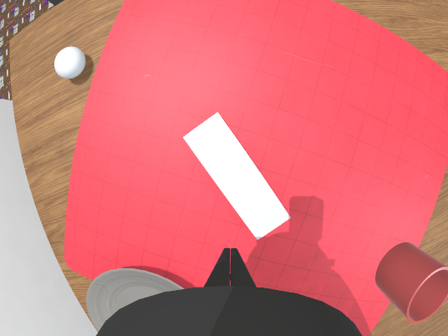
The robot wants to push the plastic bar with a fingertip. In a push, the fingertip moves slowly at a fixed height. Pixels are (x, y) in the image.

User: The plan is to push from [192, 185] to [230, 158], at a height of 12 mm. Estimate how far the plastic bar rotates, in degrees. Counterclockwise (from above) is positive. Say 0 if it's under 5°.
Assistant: -23
